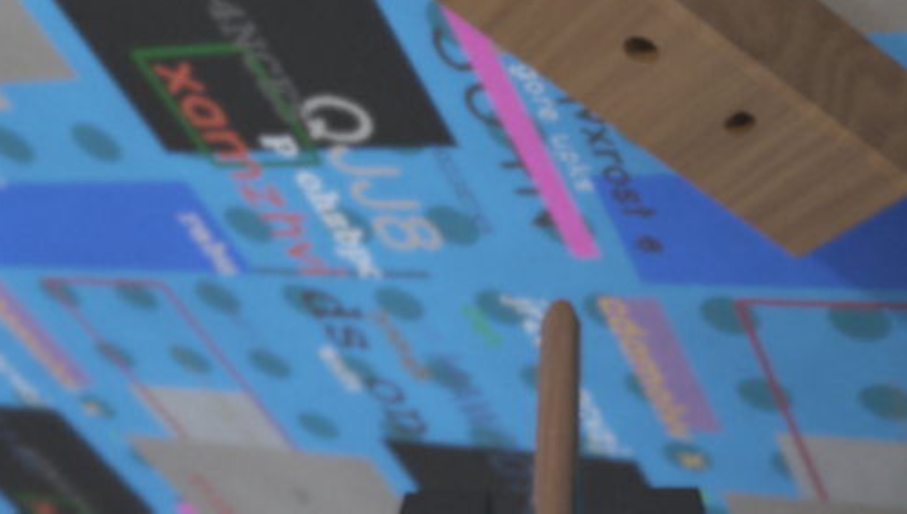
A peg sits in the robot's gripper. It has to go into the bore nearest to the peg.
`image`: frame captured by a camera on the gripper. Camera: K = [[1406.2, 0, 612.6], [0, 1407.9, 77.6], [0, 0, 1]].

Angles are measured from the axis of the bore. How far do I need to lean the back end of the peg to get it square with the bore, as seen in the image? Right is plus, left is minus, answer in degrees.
-15°

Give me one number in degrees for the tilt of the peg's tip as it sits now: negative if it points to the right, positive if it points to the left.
+15°

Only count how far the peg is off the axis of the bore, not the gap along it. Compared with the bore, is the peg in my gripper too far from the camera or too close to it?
It's too close to the camera.

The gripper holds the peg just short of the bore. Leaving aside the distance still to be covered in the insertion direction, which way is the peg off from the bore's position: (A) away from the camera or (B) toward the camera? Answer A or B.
B

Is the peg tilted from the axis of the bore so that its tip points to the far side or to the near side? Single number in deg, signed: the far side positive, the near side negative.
11
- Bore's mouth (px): [640, 51]
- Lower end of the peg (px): [561, 306]
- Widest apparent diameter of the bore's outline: 36 px
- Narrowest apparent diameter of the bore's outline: 25 px
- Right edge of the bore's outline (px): [657, 58]
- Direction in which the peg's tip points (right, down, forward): [-0.01, -0.63, 0.77]
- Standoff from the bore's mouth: 41.2 mm
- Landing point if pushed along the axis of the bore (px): [668, 45]
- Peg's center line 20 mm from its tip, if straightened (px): [493, 471]
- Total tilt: 19°
